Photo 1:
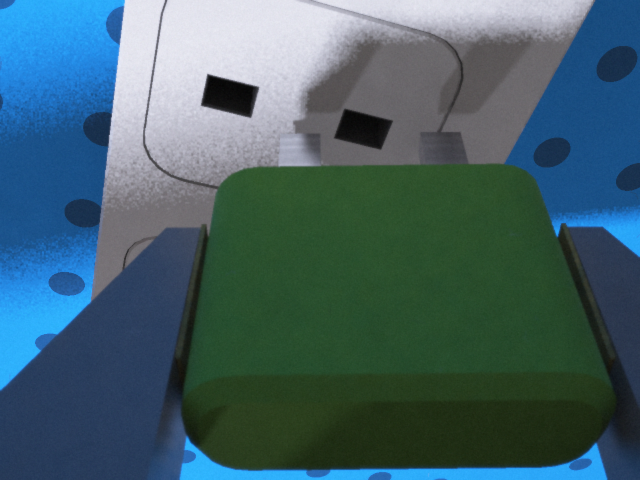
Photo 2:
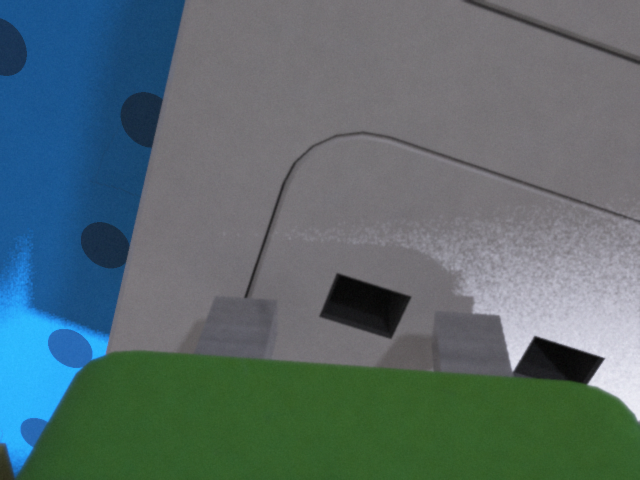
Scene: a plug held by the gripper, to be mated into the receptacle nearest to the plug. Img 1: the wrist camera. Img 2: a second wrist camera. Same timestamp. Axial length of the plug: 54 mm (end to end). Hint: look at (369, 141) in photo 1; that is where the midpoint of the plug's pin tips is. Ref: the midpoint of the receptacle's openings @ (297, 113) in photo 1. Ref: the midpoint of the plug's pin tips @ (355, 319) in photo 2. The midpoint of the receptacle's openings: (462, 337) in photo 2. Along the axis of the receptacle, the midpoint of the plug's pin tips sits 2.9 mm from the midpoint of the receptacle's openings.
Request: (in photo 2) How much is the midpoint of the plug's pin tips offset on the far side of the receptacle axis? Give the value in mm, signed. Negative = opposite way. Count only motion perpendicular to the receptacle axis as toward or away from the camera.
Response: -5.0
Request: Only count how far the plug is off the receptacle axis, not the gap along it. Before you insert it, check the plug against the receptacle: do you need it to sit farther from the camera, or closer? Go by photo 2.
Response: Farther
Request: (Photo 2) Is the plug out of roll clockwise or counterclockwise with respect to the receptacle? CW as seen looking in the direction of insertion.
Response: counterclockwise
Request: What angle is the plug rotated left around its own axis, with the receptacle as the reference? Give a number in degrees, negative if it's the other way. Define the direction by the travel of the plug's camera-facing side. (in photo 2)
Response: 17
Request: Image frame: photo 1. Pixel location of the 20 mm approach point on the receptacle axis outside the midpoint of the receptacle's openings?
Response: (293, 190)
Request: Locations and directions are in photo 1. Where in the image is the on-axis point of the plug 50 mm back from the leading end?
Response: (394, 402)
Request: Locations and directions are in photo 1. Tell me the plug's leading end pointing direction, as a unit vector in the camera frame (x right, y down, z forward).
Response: [0.00, -0.67, 0.74]
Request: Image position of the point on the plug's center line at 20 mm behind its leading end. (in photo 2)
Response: (344, 468)
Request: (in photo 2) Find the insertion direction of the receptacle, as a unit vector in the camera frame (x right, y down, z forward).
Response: [0.07, -0.49, 0.87]
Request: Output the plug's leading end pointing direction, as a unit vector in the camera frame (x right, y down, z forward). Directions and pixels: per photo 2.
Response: [0.08, -0.49, 0.87]
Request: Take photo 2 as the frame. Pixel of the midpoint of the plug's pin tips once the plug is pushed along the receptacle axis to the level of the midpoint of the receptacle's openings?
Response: (355, 303)
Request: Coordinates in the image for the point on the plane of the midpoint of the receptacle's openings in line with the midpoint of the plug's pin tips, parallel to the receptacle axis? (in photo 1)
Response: (368, 131)
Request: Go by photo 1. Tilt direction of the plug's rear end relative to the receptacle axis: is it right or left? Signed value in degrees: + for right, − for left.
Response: 1
